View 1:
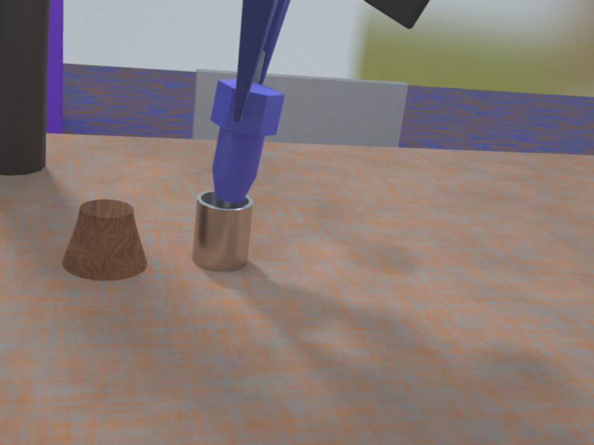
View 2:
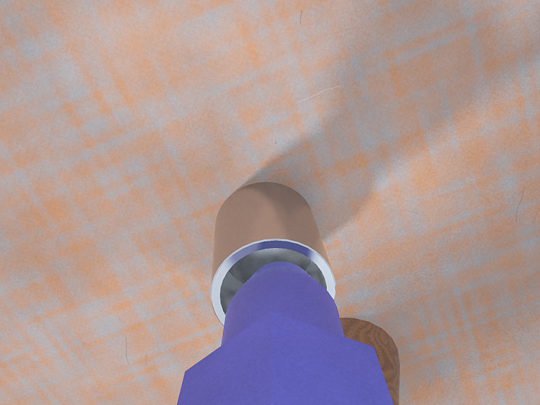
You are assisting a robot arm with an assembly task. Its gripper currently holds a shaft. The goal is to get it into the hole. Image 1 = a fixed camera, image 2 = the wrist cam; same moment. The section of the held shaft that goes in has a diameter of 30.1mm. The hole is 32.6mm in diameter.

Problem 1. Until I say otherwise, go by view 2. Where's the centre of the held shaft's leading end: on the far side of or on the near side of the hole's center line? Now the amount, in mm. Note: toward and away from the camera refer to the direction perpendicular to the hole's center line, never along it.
near side, 2.7 mm
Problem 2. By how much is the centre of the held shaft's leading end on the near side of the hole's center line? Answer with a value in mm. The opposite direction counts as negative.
2.7
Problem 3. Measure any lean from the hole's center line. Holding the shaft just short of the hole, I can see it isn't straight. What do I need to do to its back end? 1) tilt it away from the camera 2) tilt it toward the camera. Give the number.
1
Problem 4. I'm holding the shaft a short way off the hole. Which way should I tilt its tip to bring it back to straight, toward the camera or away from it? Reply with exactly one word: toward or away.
toward
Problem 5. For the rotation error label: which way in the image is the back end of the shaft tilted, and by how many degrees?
Left, 3°
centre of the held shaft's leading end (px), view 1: [229, 197]
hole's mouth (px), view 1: [225, 199]
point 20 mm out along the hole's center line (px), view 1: [227, 171]
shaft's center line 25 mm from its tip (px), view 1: [236, 162]
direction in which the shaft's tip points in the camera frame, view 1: [-0.22, 0.93, 0.30]
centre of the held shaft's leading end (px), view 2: [280, 291]
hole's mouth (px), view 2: [273, 295]
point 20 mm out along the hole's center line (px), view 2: [279, 337]
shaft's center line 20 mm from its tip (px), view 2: [282, 327]
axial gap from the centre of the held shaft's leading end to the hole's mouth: 2.4 mm
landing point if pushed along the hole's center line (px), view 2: [279, 286]
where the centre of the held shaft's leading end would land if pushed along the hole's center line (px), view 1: [228, 200]
